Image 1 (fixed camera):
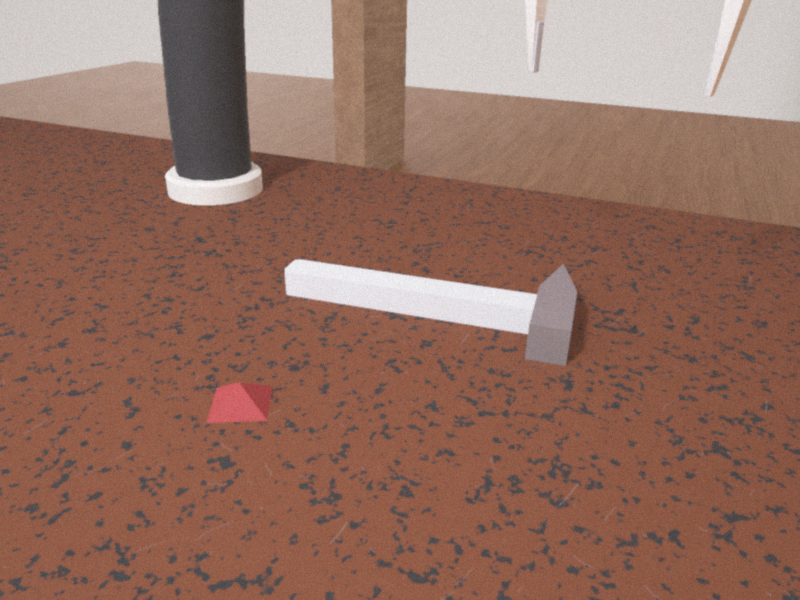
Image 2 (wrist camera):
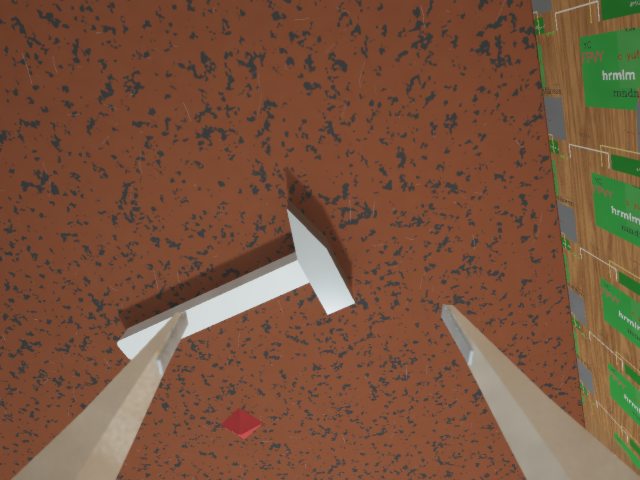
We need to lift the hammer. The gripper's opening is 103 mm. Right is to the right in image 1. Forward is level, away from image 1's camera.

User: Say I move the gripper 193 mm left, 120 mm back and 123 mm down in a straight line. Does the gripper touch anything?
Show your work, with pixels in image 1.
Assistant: Path of the gripper's tip: (614, 83) to (253, 376)
Height above the table: 145 mm to 21 mm
Nothing is in the way.
Answer: No
